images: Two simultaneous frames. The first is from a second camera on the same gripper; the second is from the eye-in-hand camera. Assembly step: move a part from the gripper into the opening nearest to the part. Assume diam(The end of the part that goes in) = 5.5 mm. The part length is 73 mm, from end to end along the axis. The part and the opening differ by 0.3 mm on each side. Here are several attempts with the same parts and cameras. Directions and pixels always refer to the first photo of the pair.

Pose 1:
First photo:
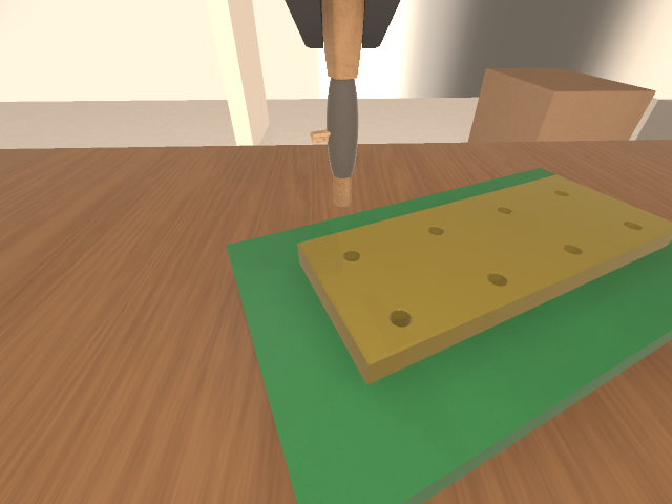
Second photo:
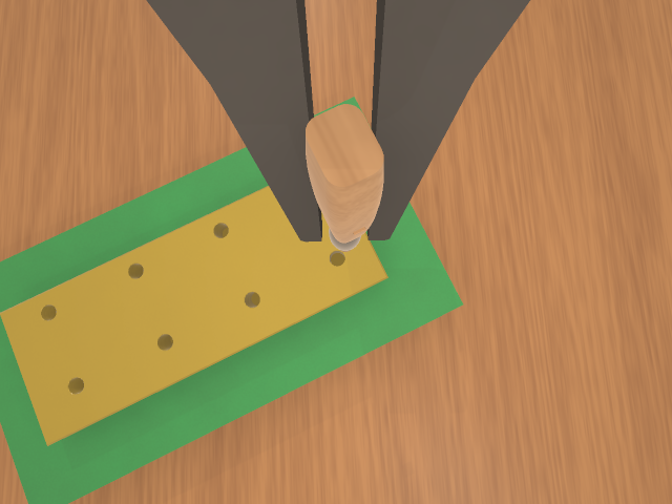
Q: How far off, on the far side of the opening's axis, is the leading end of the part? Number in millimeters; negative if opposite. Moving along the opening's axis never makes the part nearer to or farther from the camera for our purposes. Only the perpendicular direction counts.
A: -3
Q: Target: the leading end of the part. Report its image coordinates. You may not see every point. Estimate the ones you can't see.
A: [342, 202]
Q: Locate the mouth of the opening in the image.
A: [351, 255]
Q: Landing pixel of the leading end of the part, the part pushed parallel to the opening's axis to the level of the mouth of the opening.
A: [342, 261]
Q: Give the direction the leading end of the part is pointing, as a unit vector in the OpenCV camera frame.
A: [0.00, 0.79, 0.61]

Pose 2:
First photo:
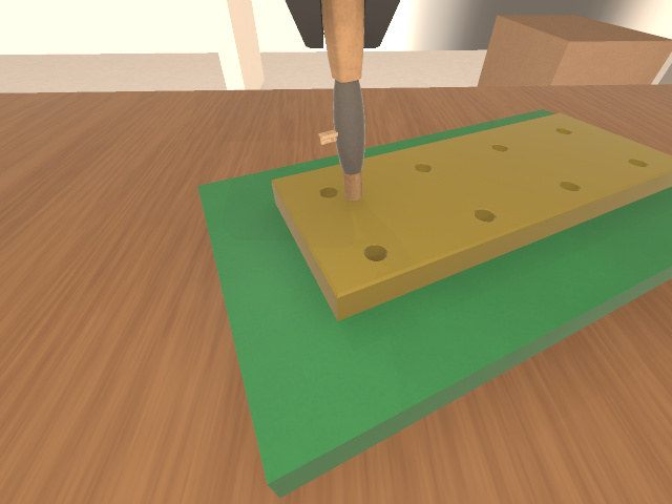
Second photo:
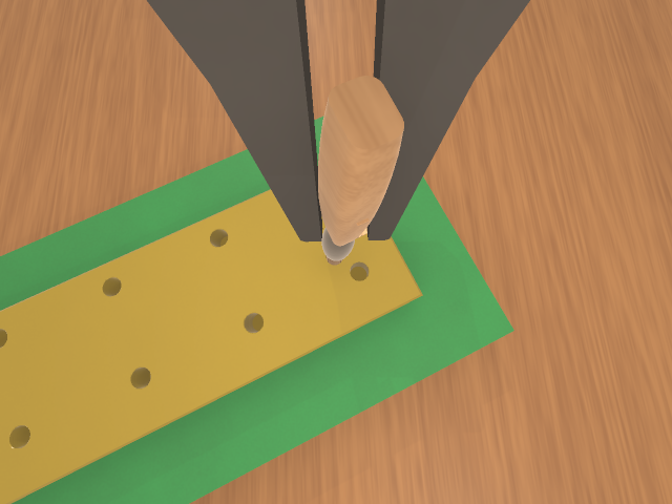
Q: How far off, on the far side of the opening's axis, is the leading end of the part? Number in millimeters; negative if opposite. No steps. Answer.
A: -5
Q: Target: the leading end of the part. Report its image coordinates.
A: [353, 195]
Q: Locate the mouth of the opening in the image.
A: [328, 192]
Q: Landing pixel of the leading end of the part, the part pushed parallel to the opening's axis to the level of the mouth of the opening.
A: [353, 200]
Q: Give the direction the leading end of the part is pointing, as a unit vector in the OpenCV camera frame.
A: [0.08, 0.72, 0.69]

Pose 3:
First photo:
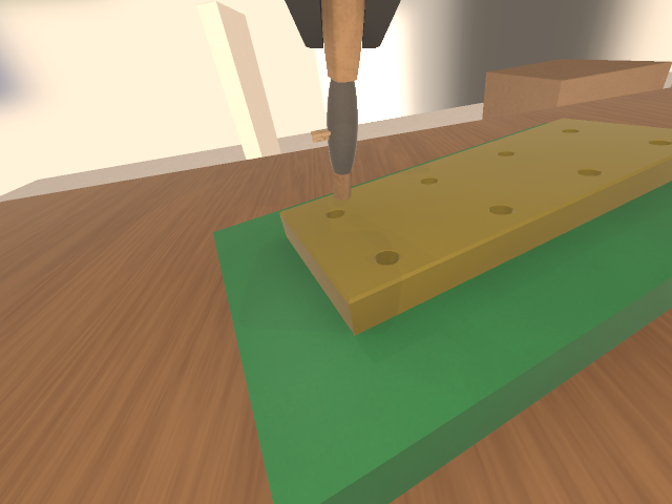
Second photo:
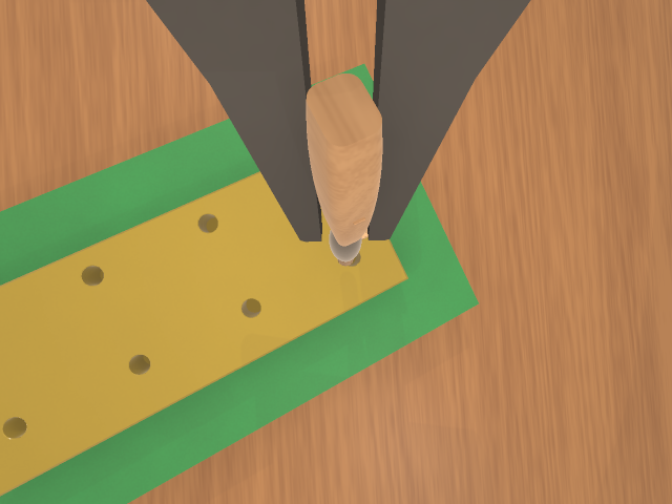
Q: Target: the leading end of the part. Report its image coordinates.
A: [342, 195]
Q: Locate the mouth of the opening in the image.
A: [335, 213]
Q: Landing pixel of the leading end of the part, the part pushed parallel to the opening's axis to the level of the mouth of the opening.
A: [345, 212]
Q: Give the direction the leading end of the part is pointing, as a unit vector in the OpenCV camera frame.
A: [0.00, 0.72, 0.69]

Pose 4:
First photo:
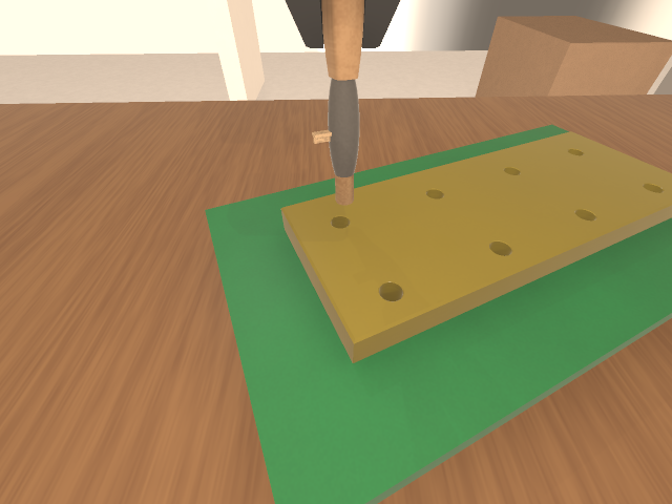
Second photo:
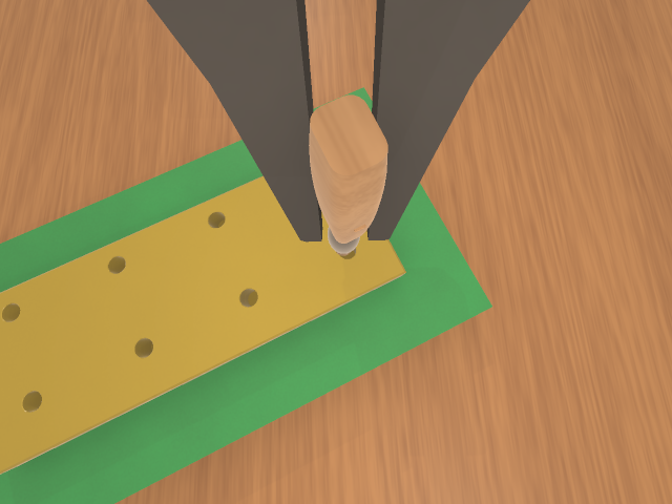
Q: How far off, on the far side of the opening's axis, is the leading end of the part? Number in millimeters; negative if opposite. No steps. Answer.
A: +1
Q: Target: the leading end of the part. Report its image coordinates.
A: [344, 200]
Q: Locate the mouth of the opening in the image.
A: [340, 221]
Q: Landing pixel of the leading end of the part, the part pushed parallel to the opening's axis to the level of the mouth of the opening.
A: [344, 220]
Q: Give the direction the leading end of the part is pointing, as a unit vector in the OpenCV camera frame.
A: [0.01, 0.77, 0.63]

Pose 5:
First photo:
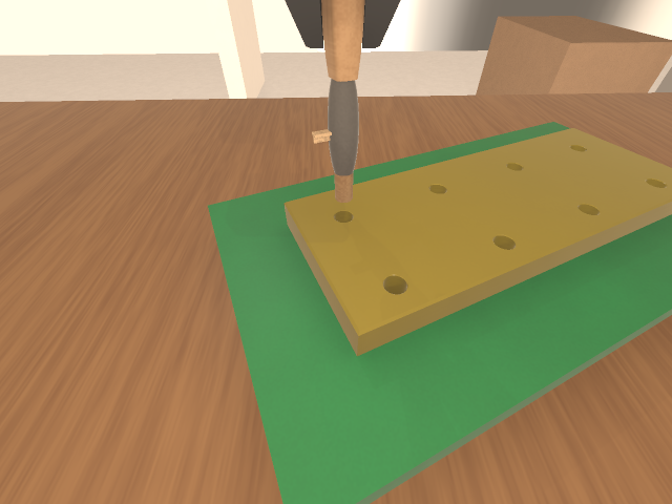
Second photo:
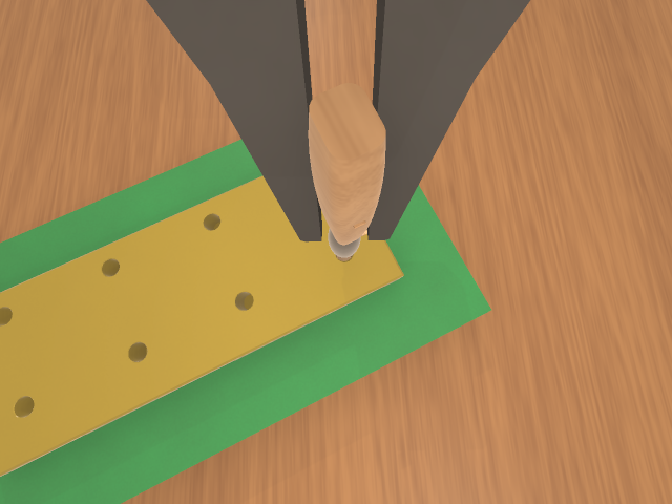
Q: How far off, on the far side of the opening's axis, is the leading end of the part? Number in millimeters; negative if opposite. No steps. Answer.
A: +1
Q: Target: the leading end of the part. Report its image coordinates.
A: [344, 198]
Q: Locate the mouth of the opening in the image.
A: [343, 216]
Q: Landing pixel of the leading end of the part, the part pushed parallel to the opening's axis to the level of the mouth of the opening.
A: [343, 213]
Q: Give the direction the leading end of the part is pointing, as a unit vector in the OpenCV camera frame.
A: [0.01, 0.75, 0.67]

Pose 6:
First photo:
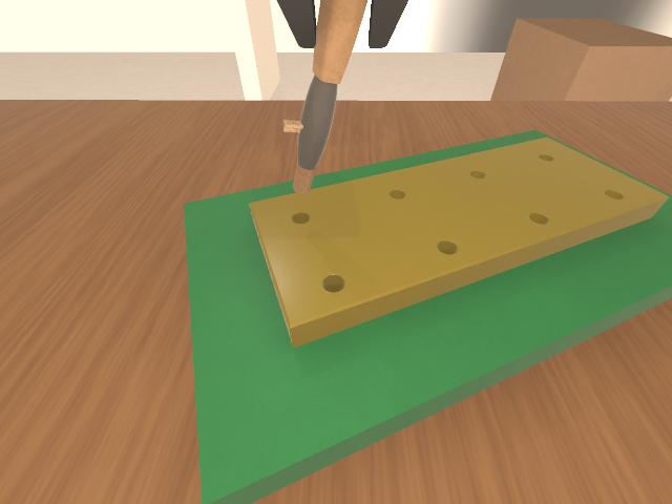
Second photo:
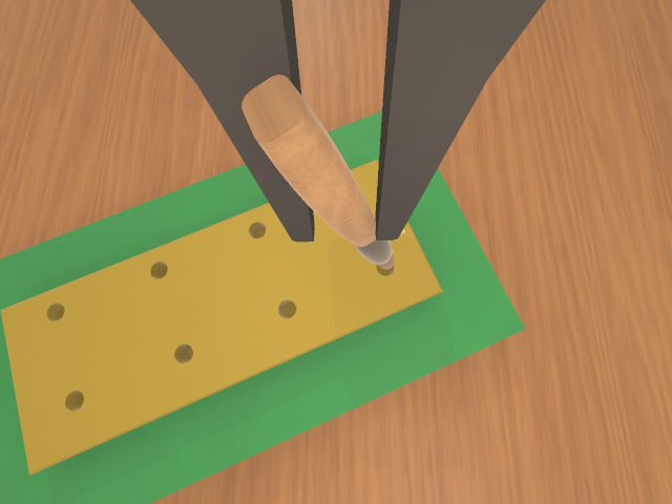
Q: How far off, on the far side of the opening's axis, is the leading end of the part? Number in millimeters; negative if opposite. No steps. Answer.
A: 0
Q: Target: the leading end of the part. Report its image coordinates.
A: [301, 188]
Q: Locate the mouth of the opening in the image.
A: [301, 217]
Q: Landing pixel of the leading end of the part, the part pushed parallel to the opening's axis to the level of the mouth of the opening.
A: [304, 217]
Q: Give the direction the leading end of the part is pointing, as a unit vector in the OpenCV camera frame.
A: [-0.27, 0.66, 0.70]
